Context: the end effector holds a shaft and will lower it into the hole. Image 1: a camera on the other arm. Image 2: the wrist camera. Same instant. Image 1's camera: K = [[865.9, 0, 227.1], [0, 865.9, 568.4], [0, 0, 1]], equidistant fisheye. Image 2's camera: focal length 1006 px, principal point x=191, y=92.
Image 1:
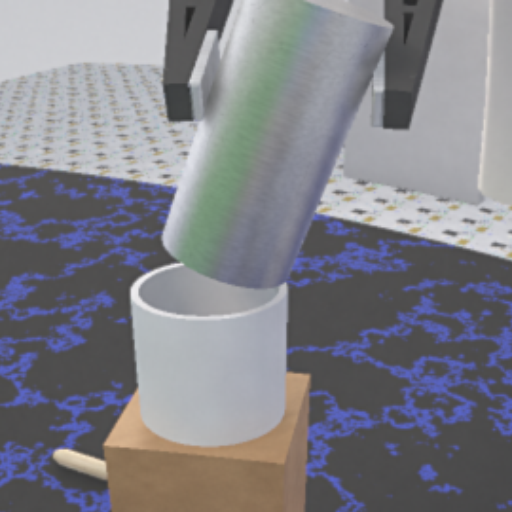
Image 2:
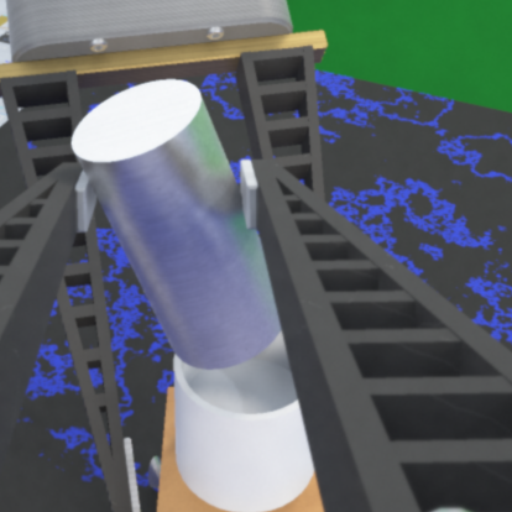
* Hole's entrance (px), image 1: x=208, y=287
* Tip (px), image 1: x=226, y=254
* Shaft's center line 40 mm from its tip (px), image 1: x=307, y=39
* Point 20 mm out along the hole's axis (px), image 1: x=205, y=181
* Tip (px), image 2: x=228, y=322
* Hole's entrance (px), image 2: x=248, y=361
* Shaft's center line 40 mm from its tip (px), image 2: x=151, y=152
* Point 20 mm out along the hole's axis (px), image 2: x=250, y=280
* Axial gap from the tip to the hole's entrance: 7.5 mm
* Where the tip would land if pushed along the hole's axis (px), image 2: x=227, y=351
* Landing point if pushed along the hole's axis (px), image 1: x=227, y=293

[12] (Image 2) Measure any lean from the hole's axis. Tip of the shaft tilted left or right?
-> Right

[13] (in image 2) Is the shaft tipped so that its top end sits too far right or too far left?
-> left

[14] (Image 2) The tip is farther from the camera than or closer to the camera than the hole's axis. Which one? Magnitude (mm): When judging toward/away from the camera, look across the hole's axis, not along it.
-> Farther, 2.3 mm

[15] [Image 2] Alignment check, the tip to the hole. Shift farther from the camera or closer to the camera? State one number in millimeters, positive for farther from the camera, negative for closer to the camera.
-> -2.3

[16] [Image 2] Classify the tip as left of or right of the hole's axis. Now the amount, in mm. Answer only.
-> Left, 3.9 mm

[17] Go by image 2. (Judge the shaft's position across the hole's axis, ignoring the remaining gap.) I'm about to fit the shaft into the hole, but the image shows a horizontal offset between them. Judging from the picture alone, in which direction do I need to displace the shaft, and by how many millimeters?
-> Right, 3.9 mm.

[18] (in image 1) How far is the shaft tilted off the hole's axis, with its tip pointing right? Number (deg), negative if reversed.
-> -19

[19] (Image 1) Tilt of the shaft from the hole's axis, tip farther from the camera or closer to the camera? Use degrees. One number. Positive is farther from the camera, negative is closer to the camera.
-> 5

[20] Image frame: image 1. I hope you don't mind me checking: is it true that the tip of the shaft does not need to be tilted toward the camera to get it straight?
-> No
